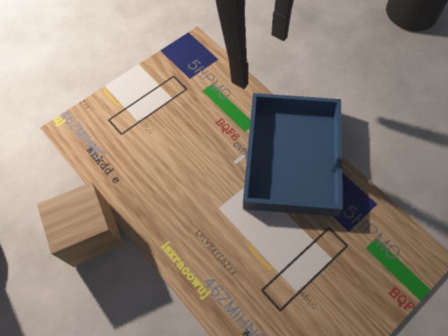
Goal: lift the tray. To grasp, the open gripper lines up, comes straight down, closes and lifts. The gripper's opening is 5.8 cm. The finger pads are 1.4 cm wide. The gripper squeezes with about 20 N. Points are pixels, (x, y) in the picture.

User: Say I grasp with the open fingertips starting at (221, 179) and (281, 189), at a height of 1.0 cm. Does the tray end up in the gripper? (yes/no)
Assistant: yes
